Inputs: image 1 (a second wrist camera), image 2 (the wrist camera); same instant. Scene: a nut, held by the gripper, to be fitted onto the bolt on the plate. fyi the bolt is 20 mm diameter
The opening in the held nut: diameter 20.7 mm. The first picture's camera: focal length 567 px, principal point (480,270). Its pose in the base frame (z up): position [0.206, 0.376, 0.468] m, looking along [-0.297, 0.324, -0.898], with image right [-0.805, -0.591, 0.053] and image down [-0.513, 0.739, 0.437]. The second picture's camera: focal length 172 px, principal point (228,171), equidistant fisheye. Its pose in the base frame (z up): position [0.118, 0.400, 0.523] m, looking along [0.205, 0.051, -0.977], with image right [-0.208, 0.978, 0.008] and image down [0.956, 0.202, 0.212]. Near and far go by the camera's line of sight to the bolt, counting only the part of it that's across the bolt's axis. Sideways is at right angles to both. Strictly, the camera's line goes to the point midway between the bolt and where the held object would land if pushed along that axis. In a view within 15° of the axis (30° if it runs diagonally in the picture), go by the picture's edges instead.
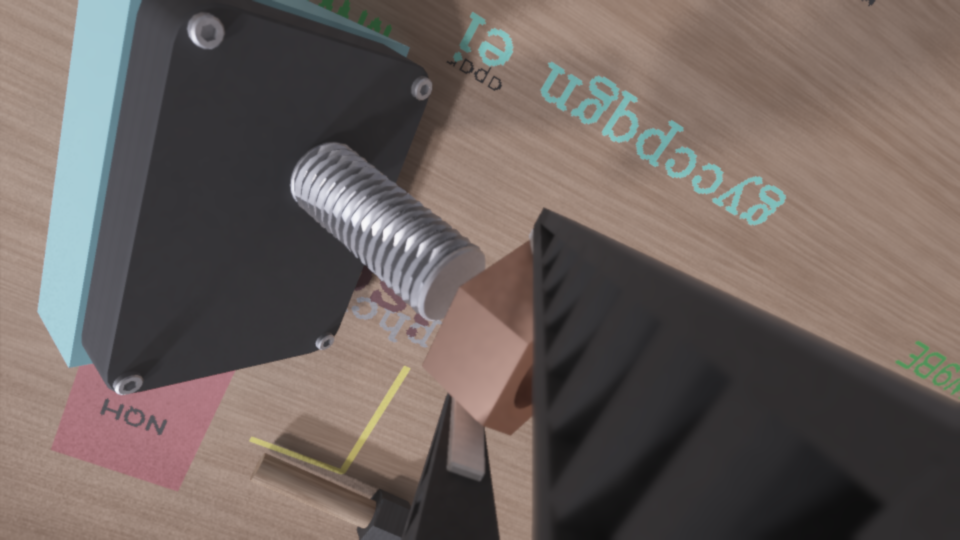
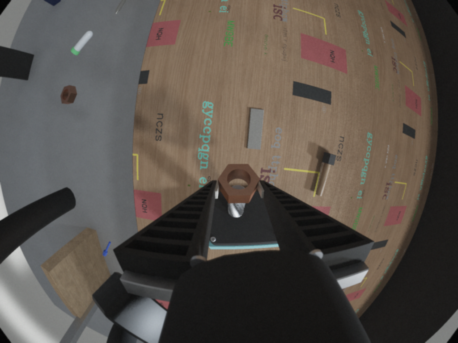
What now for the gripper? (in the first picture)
It's lined up and straight, so guide it straight on.
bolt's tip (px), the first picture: (455,286)
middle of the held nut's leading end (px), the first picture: (489,315)
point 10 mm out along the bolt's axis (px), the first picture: (487,313)
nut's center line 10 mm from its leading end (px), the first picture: (524,344)
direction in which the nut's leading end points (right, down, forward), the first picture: [-0.69, -0.55, 0.47]
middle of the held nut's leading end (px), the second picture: (238,188)
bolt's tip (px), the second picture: (237,192)
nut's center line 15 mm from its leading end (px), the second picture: (238,180)
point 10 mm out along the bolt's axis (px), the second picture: (238,188)
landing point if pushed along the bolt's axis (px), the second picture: (237,192)
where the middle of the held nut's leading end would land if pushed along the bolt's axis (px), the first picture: (455,286)
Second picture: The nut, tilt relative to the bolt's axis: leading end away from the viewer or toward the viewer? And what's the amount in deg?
0.0 degrees
